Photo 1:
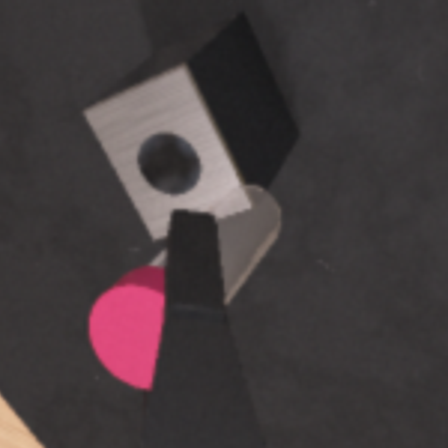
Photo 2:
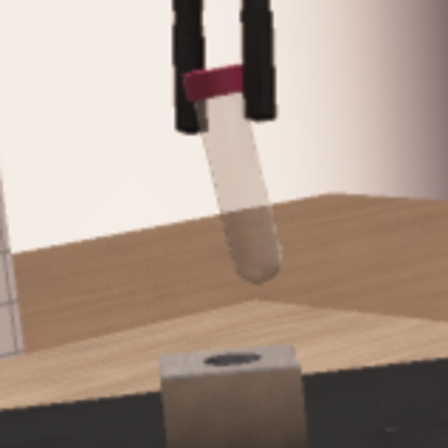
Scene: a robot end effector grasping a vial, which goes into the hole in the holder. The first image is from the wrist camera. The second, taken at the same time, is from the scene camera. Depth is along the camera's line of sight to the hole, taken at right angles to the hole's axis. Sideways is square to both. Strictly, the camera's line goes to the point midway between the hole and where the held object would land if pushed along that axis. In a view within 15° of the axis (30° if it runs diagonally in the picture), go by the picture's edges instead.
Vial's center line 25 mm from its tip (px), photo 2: [244, 206]
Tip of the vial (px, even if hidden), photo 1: [256, 208]
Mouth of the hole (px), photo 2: [232, 359]
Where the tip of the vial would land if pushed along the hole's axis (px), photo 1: [275, 175]
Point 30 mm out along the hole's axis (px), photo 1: [125, 214]
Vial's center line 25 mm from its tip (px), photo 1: [223, 245]
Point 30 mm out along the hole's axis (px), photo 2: [222, 265]
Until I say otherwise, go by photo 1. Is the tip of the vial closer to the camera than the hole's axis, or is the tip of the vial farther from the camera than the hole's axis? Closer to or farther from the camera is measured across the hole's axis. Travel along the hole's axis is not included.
Closer
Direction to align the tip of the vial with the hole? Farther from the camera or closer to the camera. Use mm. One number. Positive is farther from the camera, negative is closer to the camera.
17
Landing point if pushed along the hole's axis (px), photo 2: [267, 339]
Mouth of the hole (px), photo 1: [169, 164]
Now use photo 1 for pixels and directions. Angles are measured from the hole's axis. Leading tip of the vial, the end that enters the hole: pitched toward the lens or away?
Away
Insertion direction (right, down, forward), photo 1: [0.34, -0.51, 0.79]
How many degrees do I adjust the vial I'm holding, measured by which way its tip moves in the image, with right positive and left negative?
-5°
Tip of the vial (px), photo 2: [262, 281]
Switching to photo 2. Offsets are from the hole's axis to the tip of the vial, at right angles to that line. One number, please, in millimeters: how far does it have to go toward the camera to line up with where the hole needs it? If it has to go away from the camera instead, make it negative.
+27 mm
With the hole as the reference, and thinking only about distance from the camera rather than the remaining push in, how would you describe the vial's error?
Further from the camera than the target
